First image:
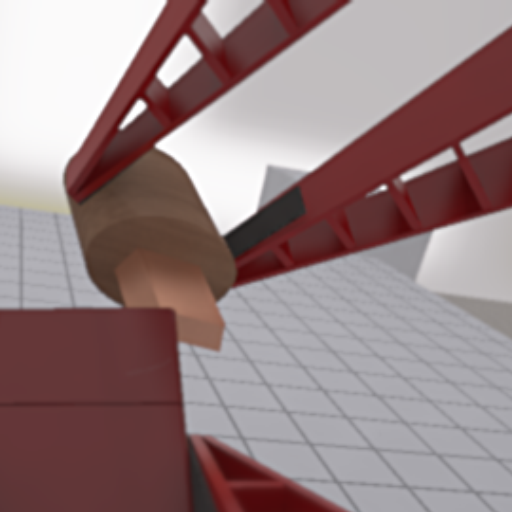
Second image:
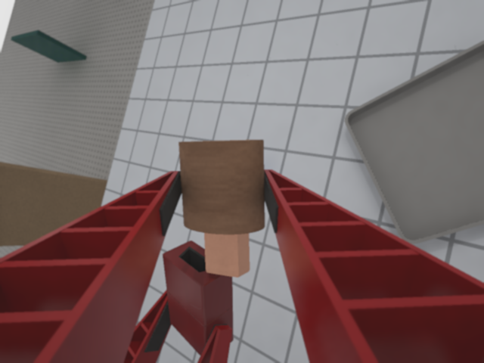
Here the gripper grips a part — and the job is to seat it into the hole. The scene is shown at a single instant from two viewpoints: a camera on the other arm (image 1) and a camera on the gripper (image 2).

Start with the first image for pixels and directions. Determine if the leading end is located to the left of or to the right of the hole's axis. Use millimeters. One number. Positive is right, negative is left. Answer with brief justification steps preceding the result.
Leading end at [186, 330], hole at [86, 340]
Gap along the axis ≈ 3.3 mm
Pushed straight in, it lands at [188, 344]
Its miss has a component of 101.4 px right
Scale that way ≈ 5.79 px/mm
Offset = 101.4 / 5.79 = 17.5 mm
So: 17.5

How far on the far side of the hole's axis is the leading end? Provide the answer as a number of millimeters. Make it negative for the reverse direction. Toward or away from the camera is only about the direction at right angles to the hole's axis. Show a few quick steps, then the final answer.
The first image: leading end at [186, 330], hole at [86, 340]
The second image: leading end at [225, 271], hole at [196, 260]
Let g be the gap along the axis, d the offset away from the first image's camera, and s the offset to the right in the first image
s ≈ 17.5 mm
In the first image it looks 2.0 mm out along the axis: 0.73 g - 0.68 d + 0.07 s = 2.0
In the second image it looks -5.6 mm out along the axis: 0.81 g + 0.29 d - 0.51 s = -5.6
Solving: g = 3.3 mm, d = 2.4 mm
So: 2.4

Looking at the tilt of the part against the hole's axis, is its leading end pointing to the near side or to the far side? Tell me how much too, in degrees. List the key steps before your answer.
Leading end at [186, 330]
30 mm back along its center line: [150, 238]
If it were straight, that would be at [175, 221]
The difference has a component of 13.8 px to the far side
At about 4.07 px/mm, that's 13.8 / 4.07 = 3.4 mm
Its rear end leans asin(3.4 / 30) = 7° that way, so its leading end points to the near side
So: near side, 7°

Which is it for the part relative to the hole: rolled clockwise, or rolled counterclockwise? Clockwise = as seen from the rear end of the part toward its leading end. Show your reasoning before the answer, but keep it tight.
Across its leading end, its midline runs from [145, 320] to [225, 340]
Matched to the hole, that would run from [140, 336] to [231, 325]
So it's rolled about 24° counterclockwise
So: counterclockwise

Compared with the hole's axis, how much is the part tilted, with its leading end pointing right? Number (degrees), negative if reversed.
10

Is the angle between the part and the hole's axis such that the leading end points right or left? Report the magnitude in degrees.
right, 10°
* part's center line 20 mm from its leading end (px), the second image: [223, 221]
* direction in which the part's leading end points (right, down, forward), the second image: [0.03, 0.99, 0.16]
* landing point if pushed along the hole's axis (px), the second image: [225, 278]
